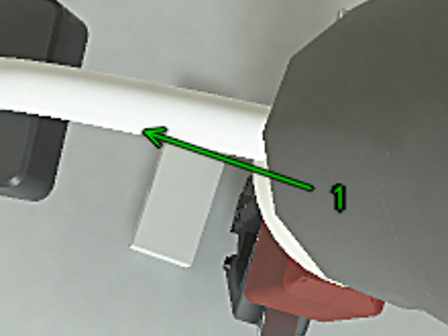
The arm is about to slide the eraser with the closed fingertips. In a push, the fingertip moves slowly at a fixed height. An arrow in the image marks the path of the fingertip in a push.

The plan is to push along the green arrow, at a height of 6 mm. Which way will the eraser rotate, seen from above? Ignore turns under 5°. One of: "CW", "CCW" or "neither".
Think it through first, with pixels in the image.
The push goes from [311, 188] to [146, 132].
In the image, it goes mostly left.
The center of mass is at [183, 184].
The push's line passes above the center of mass.
Pushing left, above the center of mass, turns it counterclockwise.
Answer: CCW
